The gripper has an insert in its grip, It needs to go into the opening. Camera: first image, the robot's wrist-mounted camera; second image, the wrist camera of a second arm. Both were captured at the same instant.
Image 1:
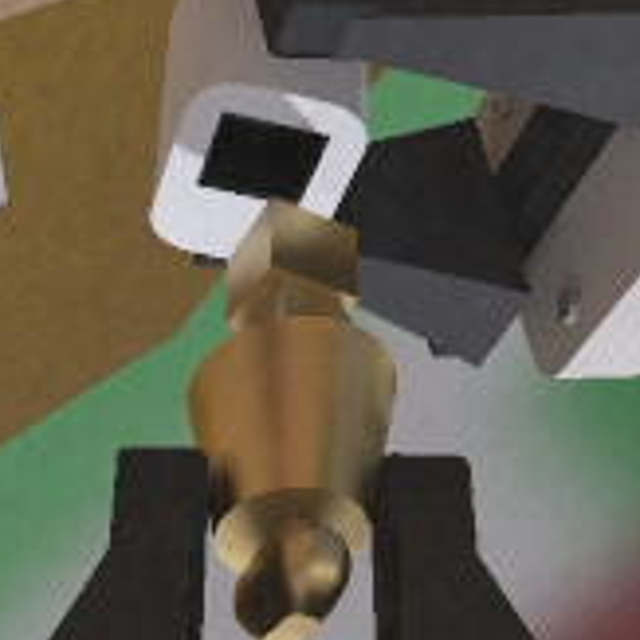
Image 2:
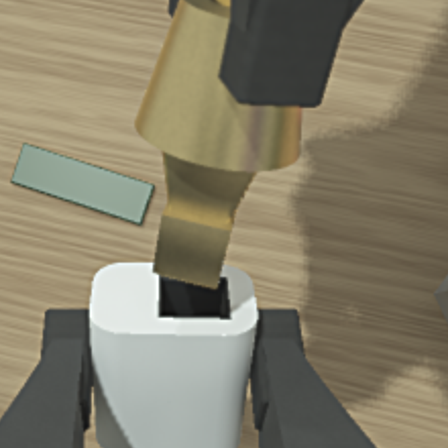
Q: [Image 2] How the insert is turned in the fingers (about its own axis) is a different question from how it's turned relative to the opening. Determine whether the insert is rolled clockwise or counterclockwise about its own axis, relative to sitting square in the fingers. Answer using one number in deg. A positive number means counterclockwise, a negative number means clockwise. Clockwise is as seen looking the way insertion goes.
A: -26
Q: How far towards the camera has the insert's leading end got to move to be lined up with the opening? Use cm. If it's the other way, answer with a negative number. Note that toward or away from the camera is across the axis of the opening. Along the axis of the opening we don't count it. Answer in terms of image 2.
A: -0.5
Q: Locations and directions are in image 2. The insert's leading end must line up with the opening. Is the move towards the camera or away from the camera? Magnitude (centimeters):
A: away, 0.5 cm
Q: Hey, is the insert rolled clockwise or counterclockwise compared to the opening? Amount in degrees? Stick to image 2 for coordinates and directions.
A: clockwise, 12 degrees
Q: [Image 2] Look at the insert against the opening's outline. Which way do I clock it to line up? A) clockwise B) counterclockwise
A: B
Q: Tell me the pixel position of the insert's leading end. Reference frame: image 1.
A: (291, 242)
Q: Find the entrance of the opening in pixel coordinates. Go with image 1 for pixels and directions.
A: (261, 161)
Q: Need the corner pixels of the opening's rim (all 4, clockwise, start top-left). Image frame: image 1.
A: (226, 115), (324, 138), (294, 203), (201, 182)
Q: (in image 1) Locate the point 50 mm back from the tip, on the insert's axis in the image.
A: (290, 587)
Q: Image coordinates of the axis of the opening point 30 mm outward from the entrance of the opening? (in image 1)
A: (251, 361)
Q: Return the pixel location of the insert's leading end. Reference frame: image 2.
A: (189, 264)
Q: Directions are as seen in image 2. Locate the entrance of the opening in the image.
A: (193, 296)
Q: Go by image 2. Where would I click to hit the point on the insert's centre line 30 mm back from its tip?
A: (224, 101)
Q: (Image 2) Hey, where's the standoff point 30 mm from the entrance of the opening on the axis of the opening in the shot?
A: (203, 151)
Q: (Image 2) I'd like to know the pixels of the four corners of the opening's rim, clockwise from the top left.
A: (162, 277), (223, 278), (227, 317), (161, 315)
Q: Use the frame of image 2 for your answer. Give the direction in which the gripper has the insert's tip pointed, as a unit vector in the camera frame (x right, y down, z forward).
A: [-0.13, 0.76, 0.63]
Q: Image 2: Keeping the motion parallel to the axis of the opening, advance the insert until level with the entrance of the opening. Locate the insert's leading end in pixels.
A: (187, 310)
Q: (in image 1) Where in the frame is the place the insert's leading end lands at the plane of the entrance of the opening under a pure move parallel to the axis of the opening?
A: (293, 176)
